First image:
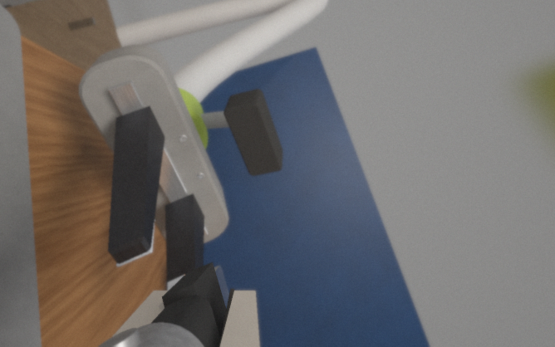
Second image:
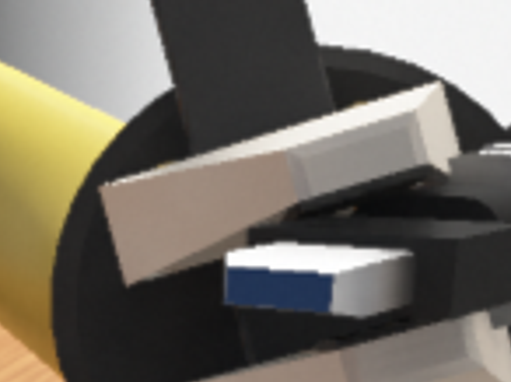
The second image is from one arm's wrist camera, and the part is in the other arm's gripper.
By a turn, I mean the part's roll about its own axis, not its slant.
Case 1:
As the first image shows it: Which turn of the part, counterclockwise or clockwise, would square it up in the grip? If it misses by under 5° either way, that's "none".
clockwise
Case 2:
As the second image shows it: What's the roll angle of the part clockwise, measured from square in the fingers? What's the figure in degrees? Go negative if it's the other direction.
20.6
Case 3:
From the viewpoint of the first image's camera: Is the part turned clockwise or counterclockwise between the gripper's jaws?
counterclockwise
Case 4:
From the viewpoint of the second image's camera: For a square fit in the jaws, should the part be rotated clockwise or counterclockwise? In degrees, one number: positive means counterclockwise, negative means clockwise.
20.6
